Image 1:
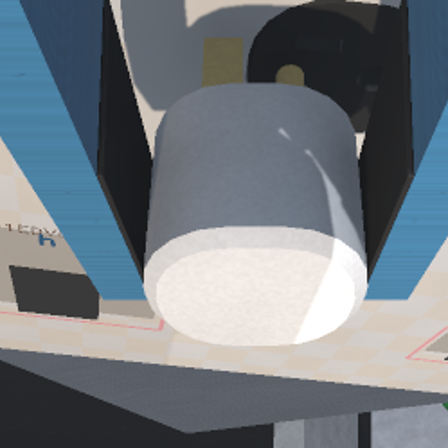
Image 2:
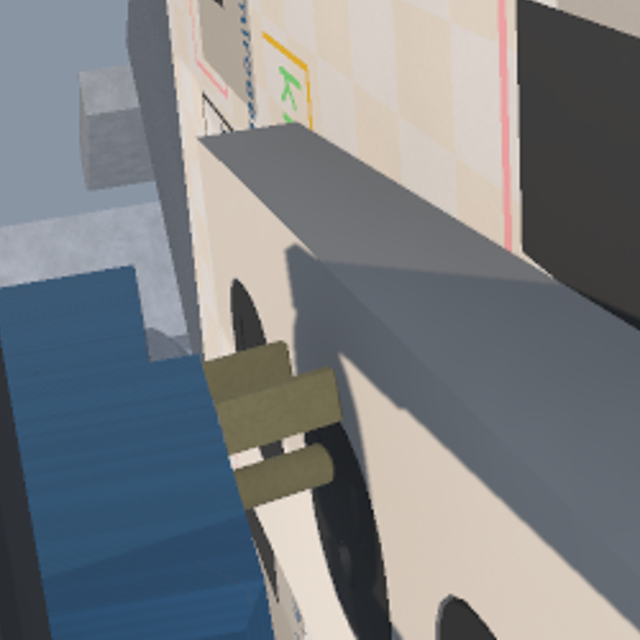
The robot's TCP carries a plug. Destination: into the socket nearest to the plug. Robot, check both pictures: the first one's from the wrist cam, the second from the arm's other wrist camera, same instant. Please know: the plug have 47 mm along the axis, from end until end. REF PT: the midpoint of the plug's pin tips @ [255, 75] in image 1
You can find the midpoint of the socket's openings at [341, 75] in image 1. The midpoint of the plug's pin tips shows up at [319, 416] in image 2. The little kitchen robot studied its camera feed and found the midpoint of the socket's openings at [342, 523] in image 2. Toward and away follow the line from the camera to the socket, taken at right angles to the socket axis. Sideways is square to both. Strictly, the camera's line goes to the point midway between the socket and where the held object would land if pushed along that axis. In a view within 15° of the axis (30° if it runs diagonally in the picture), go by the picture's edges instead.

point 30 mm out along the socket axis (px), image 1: [342, 231]
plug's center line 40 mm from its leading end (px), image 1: [255, 262]
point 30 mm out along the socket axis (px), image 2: [116, 568]
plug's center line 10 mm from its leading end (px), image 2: [249, 438]
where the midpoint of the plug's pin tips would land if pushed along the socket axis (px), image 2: [329, 414]
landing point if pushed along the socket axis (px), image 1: [255, 68]

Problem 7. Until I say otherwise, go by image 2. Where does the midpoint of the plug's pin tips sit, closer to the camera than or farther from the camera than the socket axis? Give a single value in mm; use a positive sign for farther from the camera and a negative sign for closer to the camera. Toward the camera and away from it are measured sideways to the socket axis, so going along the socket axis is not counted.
-7.5

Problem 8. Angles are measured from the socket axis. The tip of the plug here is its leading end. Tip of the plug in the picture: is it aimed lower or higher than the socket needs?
higher

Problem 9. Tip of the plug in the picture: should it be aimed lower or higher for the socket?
lower

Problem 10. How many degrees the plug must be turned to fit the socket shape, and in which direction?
6.3° clockwise

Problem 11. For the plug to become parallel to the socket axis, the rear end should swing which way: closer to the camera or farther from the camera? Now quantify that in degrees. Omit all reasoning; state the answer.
farther, 9.3°

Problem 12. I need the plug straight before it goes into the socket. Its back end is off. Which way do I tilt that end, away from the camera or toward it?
Away from the camera.
